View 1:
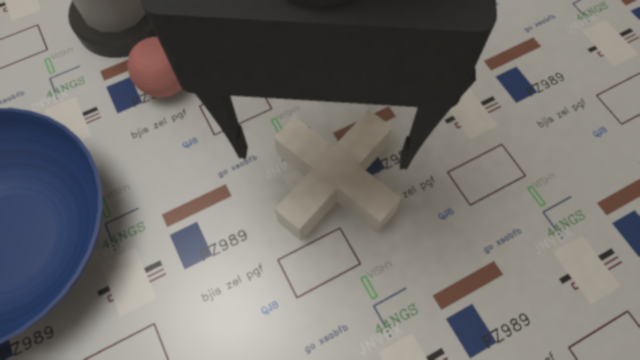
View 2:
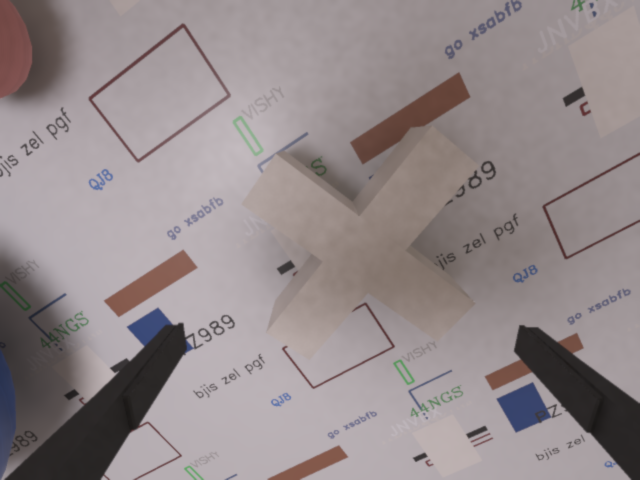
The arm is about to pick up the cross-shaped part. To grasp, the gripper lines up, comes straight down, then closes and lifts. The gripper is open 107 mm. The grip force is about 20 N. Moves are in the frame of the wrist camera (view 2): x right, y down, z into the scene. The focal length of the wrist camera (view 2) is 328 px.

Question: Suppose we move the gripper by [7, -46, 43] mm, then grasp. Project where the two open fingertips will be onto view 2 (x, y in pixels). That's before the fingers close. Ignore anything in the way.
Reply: [240, 207] and [475, 209]

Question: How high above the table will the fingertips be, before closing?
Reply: 18 mm

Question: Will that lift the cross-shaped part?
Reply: Yes.

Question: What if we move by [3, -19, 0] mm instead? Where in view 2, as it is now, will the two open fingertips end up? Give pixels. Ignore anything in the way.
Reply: [194, 277] and [524, 279]

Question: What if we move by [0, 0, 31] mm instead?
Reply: [216, 313] and [471, 315]

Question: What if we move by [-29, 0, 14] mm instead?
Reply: [122, 324] and [414, 326]
